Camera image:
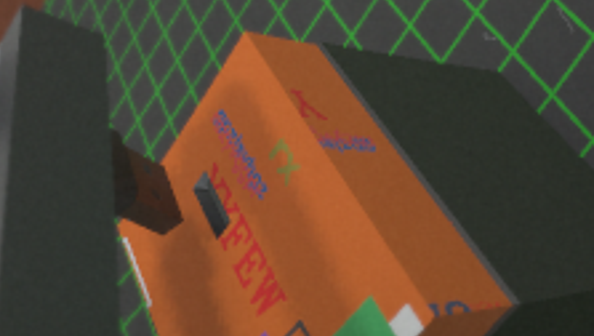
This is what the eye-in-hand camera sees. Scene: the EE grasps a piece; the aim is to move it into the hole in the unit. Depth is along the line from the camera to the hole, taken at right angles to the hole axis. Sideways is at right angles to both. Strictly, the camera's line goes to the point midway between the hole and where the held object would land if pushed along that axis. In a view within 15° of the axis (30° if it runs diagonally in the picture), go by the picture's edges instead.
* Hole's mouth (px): [211, 204]
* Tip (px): [164, 200]
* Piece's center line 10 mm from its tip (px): [121, 179]
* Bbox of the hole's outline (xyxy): [192, 169, 231, 240]
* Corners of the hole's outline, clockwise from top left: [205, 169], [231, 221], [217, 240], [192, 188]
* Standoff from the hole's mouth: 10 mm
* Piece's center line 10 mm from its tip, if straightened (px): [108, 194]
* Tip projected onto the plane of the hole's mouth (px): [214, 205]
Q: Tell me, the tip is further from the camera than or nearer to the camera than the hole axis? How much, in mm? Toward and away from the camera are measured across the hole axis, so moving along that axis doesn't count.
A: 1 mm nearer
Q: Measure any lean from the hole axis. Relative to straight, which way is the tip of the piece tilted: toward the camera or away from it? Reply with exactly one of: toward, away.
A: away
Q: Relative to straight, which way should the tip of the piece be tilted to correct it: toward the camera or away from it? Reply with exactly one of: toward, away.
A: toward
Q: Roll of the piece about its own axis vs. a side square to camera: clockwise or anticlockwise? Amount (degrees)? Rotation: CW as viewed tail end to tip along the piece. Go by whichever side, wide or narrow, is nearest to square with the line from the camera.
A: 33.8° clockwise
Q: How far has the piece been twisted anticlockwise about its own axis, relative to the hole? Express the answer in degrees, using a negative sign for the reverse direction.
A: -3.0
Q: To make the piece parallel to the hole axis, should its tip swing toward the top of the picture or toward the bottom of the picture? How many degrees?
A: 14.8° up
